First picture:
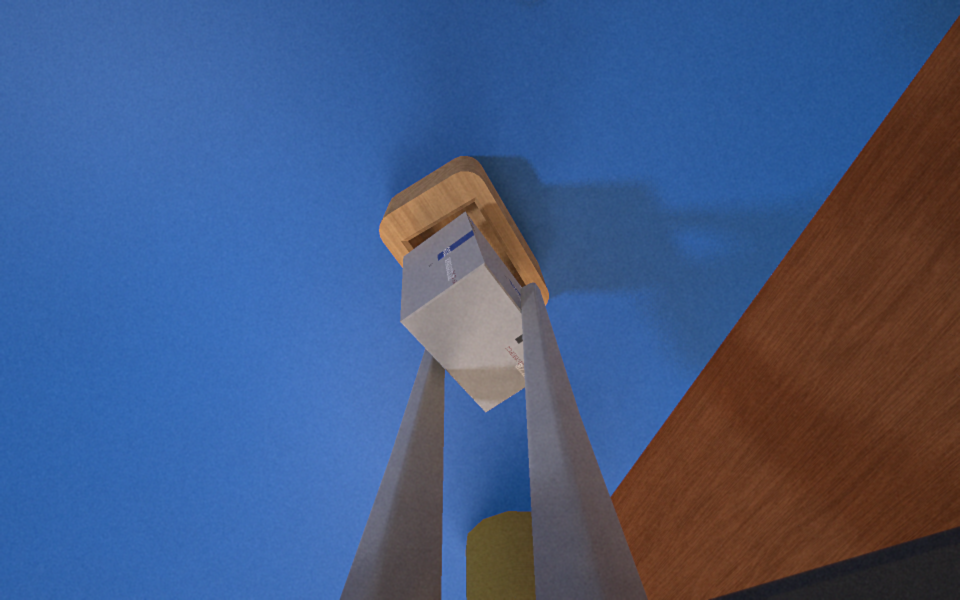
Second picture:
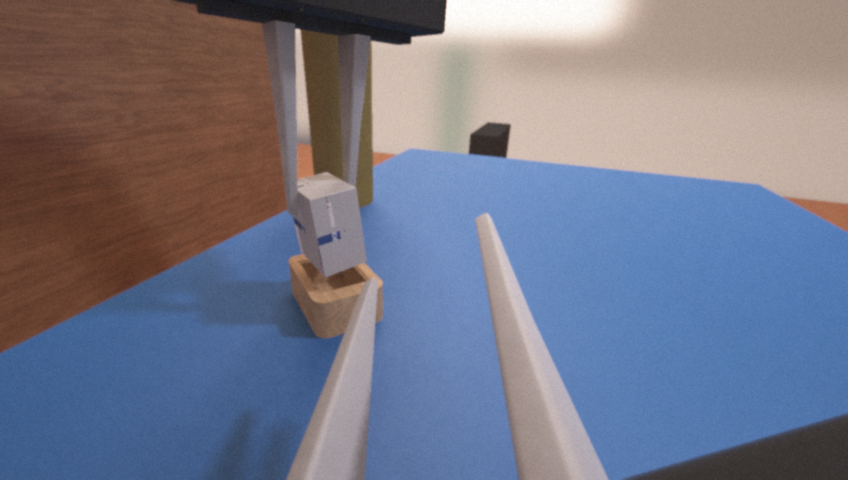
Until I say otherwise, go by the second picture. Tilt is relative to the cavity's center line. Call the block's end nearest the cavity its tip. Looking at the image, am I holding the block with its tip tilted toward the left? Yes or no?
No

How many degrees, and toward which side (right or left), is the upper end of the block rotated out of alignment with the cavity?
6° to the left

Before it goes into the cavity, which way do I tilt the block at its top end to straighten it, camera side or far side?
Far side

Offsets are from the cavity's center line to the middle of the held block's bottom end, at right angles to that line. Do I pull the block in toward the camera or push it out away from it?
Push it out away from the camera, 2.4 mm.

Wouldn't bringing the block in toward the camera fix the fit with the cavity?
No

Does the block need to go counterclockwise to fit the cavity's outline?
No

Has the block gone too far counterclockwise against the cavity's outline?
Yes

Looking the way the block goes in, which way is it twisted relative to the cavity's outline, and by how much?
Counterclockwise, 4°

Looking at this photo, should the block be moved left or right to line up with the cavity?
It should be moved left.

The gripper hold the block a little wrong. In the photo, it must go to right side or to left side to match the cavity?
Left side

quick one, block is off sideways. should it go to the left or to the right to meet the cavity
to the left
